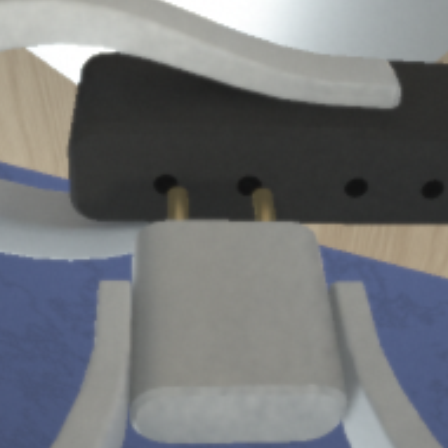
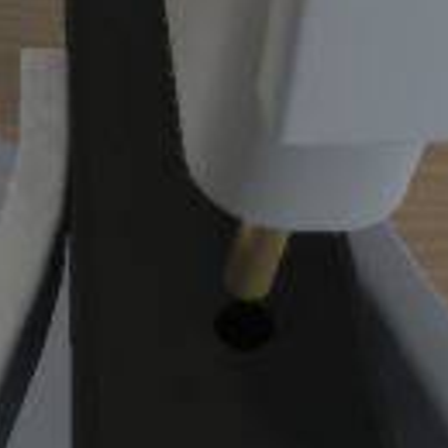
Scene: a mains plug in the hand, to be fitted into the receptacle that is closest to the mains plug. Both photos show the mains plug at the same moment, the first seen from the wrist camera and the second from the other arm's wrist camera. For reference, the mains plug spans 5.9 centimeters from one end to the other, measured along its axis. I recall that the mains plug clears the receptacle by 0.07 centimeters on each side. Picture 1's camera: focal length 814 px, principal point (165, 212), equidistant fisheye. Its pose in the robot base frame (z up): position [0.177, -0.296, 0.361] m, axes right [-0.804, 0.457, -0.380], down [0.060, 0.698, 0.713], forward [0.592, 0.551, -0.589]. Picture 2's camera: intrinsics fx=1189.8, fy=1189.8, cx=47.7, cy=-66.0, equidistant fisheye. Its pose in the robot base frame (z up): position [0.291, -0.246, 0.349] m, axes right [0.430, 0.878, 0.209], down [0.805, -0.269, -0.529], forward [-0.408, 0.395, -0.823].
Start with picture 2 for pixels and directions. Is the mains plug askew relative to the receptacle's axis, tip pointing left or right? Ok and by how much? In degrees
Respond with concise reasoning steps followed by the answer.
Tip at (234, 209)
10 mm back along its center line: (256, 135)
If it were straight, that would be at (245, 135)
The difference has a component of 10.7 px right
At about 10.85 px/mm, that's 10.7 / 10.85 = 1.0 mm
Its back end leans asin(1.0 / 10) = 6° that way, so its tip points left
So: 6 deg left
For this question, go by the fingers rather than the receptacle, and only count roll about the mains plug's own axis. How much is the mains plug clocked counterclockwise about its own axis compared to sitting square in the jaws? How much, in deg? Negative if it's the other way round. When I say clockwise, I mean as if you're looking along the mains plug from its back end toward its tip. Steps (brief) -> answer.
Across its tip, its midline runs from (213, 208) to (254, 210)
Square in the fingers, that would run from (213, 208) to (254, 210)
So it's rolled about 0°
So: 0
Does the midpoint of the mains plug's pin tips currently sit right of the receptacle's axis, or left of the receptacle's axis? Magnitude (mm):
0.5 mm left
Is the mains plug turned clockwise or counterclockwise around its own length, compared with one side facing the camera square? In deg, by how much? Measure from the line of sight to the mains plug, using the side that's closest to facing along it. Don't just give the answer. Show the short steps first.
Across its tip, its midline runs from (213, 208) to (254, 210)
Square to the camera, that would run from (213, 203) to (254, 215)
So it's rolled about 19° counterclockwise
So: 19 deg counterclockwise
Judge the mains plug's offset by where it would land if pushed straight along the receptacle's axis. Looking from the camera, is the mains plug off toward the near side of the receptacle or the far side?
Far side
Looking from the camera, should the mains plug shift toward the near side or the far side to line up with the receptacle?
Near side
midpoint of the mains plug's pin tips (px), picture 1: (220, 193)
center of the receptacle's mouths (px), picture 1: (207, 185)
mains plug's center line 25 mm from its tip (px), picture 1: (227, 276)
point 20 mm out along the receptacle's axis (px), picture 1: (212, 242)
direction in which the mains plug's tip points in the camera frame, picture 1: [-0.01, -0.69, 0.72]
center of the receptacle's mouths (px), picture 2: (232, 249)
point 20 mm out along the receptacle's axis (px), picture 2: (256, 97)
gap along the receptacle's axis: 2.9 mm
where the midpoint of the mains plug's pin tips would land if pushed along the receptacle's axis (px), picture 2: (230, 228)
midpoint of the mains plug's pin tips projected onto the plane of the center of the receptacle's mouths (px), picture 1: (219, 185)
